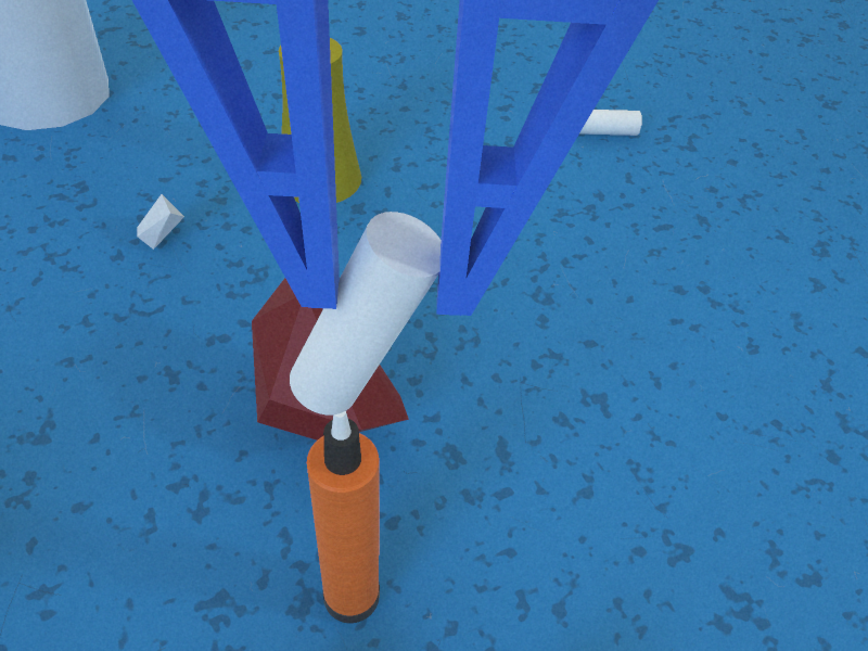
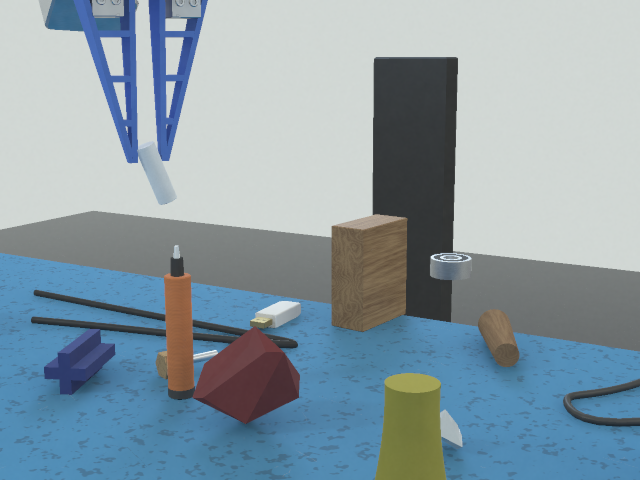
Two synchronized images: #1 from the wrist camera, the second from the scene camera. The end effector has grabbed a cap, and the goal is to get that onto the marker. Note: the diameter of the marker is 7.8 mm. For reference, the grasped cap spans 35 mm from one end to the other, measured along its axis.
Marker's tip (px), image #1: [339, 412]
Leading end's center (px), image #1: [323, 385]
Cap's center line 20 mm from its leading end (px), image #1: [367, 311]
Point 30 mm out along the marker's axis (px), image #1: [333, 308]
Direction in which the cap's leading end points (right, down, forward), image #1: [-0.42, 0.59, 0.69]
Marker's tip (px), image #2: [176, 245]
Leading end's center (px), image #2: [168, 200]
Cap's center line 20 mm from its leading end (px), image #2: [154, 169]
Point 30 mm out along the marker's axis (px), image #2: [174, 193]
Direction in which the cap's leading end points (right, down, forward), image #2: [0.32, 0.87, 0.37]
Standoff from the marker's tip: 24.5 mm
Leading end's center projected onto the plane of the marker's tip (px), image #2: [169, 242]
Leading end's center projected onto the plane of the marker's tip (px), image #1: [330, 464]
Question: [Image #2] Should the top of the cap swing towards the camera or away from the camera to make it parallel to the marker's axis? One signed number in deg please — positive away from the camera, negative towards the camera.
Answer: 8
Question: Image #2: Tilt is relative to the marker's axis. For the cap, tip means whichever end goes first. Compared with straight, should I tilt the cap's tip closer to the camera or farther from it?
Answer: Closer to the camera.
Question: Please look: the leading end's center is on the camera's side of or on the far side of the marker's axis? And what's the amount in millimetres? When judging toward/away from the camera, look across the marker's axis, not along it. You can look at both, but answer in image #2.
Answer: 11.2 mm to the far side
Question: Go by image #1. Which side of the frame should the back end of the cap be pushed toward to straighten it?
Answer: Left
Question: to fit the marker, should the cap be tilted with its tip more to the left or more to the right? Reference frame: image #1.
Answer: right
